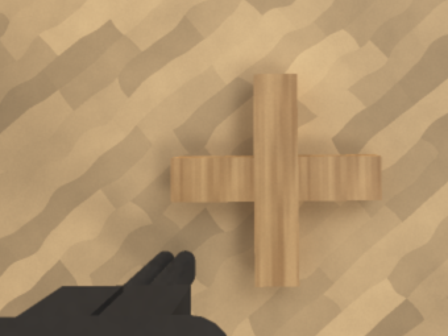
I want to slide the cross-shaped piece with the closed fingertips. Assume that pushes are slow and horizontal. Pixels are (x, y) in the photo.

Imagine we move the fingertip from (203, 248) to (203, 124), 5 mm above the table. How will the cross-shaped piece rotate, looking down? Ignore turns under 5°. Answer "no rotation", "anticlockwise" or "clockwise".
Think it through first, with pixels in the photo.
In the photo, it goes mostly up.
The center of mass is at (276, 177).
The push's line passes left of the center of mass.
Pushing up, left of the center of mass, turns it clockwise.
Answer: clockwise
